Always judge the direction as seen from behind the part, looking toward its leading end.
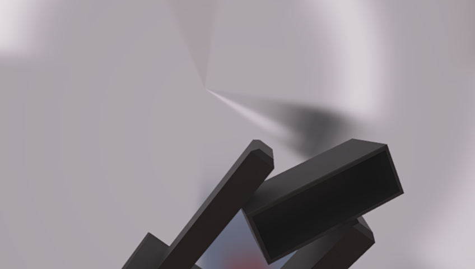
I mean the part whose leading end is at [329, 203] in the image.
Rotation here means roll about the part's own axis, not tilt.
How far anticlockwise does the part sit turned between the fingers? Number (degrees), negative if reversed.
30

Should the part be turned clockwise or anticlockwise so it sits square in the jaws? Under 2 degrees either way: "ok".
Clockwise
